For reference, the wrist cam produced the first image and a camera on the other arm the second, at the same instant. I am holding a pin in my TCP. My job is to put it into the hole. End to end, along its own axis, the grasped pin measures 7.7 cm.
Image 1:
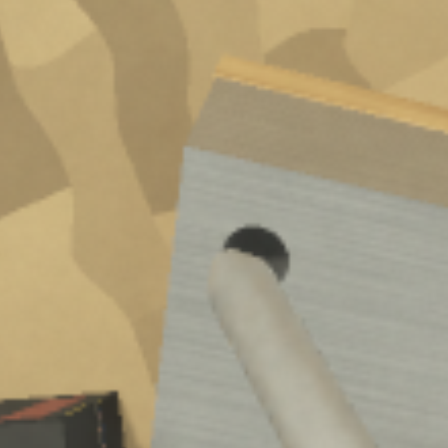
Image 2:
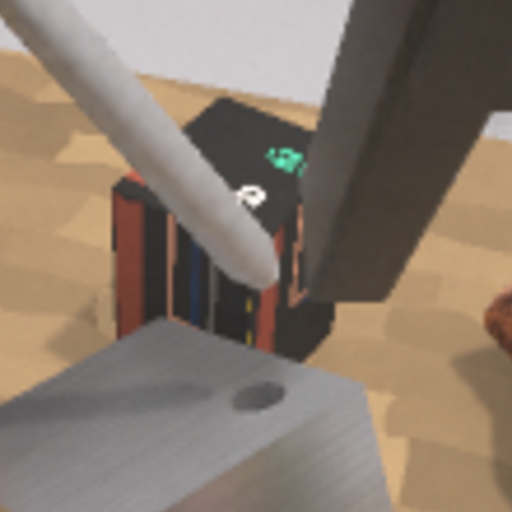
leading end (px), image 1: (228, 265)

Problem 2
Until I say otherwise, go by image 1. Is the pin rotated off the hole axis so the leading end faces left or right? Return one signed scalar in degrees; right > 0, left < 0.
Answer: -25

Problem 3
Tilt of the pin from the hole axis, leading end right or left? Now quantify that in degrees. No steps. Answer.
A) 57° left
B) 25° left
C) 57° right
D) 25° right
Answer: B

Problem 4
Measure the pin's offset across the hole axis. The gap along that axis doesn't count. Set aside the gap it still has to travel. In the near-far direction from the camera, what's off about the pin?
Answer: It's too near the camera.

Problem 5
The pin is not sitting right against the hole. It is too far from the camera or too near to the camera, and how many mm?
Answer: Too near to the camera, by 8.1 mm.
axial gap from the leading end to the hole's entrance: 22.6 mm
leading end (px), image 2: (268, 279)
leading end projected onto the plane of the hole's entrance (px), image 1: (249, 198)
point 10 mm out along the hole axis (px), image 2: (243, 345)

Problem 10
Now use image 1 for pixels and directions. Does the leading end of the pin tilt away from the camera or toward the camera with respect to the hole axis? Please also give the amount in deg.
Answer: 0°
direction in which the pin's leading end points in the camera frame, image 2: [0.61, 0.63, 0.48]
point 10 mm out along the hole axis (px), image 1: (247, 289)
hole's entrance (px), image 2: (257, 397)
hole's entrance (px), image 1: (255, 259)
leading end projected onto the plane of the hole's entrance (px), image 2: (299, 403)
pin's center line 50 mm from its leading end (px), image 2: (63, 41)
